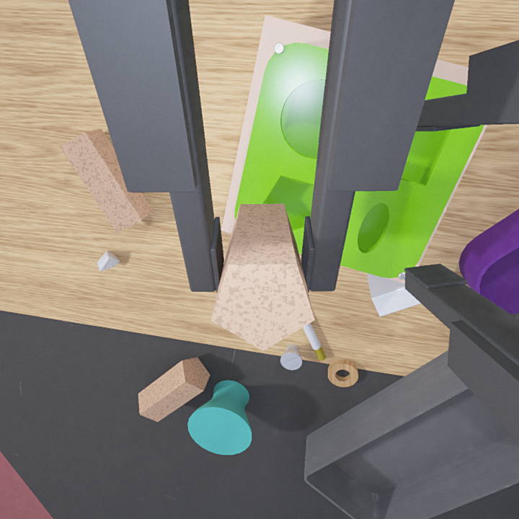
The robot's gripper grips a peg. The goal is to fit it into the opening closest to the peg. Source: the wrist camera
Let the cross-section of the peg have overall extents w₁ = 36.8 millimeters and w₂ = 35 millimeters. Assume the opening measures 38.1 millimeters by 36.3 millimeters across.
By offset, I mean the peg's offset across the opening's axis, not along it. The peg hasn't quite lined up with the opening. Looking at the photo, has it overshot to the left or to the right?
It has overshot to the left.

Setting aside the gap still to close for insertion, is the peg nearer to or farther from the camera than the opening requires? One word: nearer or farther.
farther

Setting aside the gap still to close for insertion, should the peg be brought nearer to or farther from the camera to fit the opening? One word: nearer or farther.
nearer

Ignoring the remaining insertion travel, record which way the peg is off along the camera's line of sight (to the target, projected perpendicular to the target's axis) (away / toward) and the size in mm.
Away, 5 mm

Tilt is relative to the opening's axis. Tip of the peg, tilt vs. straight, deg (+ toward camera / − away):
-4°

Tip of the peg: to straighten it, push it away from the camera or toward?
Toward

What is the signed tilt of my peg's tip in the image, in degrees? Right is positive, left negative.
-8°

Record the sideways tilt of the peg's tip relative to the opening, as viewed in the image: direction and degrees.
Left, 8°

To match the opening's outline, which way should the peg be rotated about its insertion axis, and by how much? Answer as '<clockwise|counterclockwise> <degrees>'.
clockwise 14

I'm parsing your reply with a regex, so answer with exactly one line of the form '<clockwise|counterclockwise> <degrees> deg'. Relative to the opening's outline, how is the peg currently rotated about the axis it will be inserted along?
counterclockwise 14 deg
